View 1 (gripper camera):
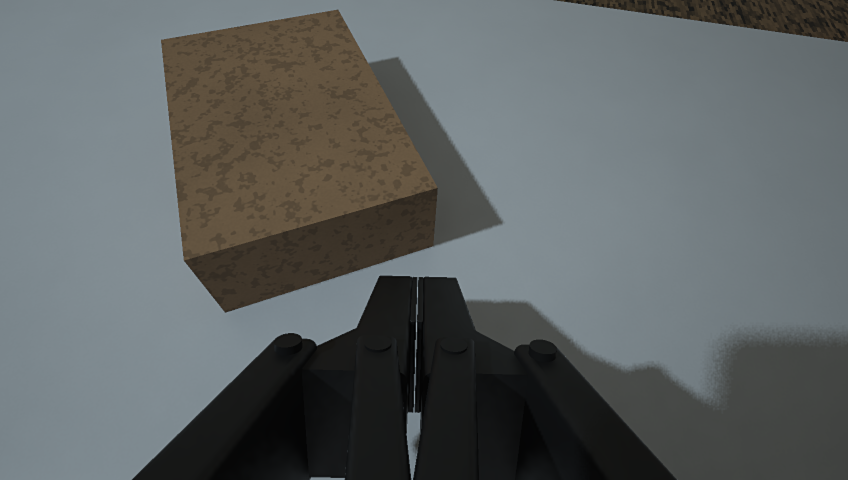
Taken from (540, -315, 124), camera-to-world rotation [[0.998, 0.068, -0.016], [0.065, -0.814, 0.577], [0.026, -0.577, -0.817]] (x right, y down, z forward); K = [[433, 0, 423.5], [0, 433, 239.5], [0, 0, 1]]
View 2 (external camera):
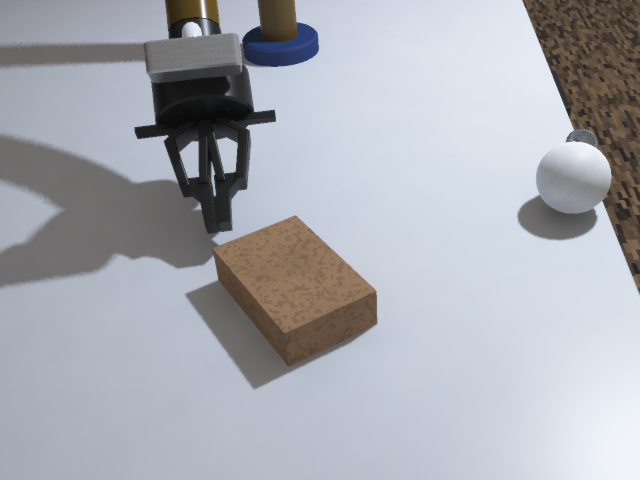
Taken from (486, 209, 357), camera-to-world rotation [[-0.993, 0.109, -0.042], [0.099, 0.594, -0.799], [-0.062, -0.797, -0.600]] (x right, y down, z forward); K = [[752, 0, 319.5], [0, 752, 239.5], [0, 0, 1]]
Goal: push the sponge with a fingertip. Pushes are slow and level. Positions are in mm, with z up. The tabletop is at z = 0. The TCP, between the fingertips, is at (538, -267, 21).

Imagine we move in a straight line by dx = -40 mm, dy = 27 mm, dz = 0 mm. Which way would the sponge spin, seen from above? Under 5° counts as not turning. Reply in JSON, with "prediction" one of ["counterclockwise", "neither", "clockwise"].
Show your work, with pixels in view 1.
The push goes from (416, 317) to (287, 222).
In view 1, it goes mostly left.
The center of mass is at (290, 137). Projected to the push's height, it's at (286, 124).
The push's line passes below the center of mass.
Pushing left, below the center of mass, turns it clockwise.
Answer: {"prediction": "clockwise"}
